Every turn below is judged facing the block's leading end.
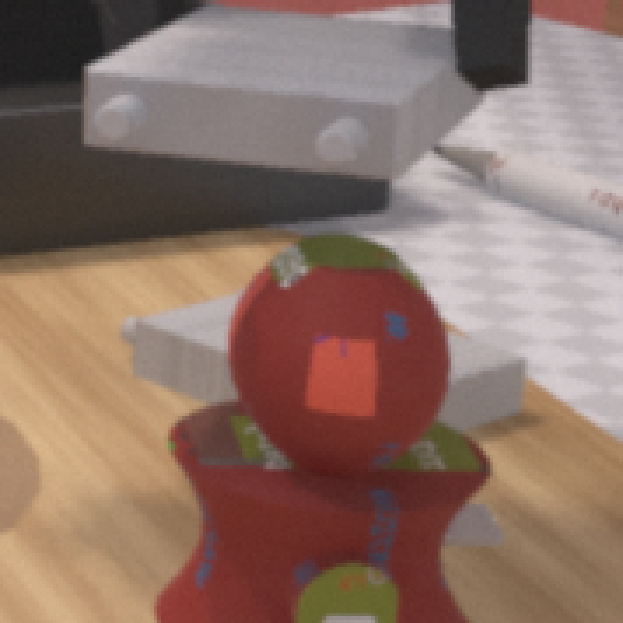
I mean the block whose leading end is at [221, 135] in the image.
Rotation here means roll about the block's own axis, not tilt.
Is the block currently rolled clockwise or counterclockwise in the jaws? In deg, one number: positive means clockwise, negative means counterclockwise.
15
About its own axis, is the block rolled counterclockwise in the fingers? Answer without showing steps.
No
